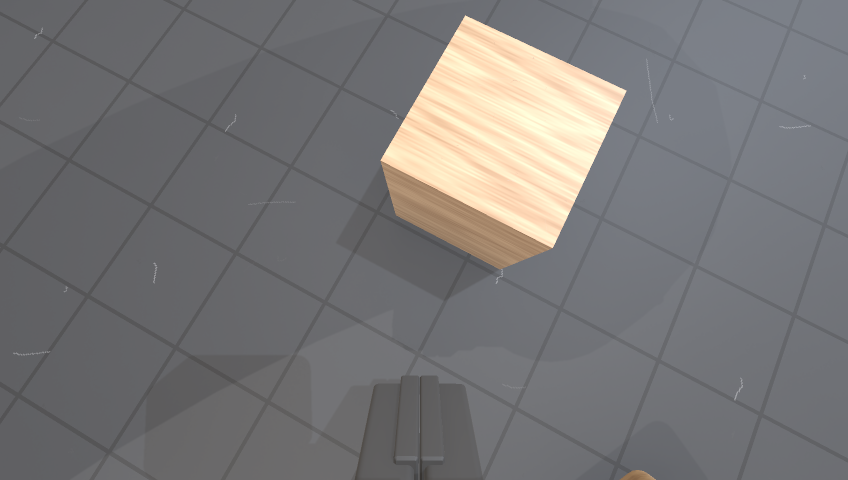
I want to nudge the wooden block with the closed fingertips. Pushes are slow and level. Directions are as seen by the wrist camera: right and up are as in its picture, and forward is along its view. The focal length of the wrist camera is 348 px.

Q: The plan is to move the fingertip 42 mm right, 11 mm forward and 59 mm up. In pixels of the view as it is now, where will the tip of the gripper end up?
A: (556, 188)

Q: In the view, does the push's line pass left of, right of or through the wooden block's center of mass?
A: Right of it

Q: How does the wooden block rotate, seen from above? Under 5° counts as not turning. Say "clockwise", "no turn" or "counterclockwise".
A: counterclockwise
